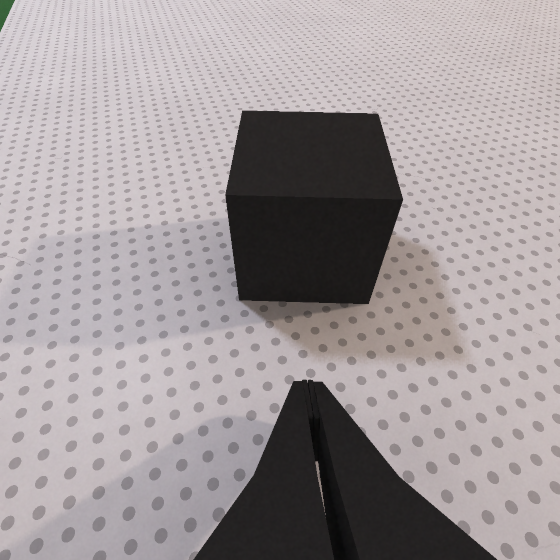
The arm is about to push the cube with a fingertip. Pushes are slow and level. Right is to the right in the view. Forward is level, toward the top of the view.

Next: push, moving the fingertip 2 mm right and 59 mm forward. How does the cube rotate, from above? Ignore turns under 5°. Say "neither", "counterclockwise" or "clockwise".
neither

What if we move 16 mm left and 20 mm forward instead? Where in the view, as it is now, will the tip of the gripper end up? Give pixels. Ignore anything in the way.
(262, 346)
